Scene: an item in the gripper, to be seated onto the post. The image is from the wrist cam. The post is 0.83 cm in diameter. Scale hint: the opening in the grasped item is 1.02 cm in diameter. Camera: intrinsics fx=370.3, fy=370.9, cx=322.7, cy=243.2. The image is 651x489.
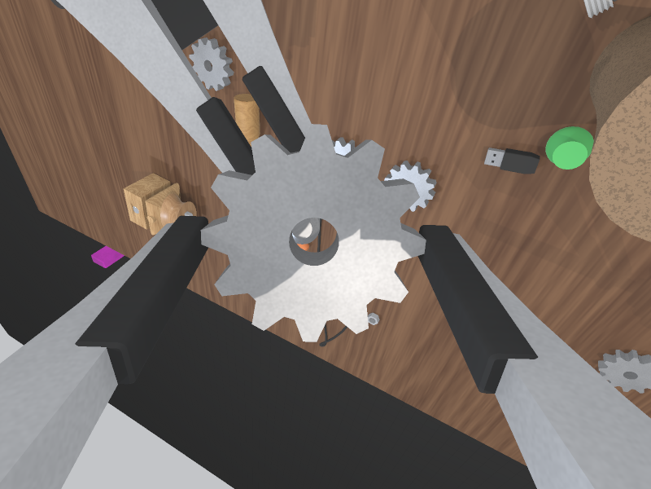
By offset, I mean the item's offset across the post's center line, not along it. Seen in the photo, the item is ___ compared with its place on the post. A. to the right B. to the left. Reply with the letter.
A
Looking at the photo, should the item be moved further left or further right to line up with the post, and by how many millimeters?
Further left, 3 mm
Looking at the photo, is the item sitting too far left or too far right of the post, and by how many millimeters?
Too far right, 3 mm
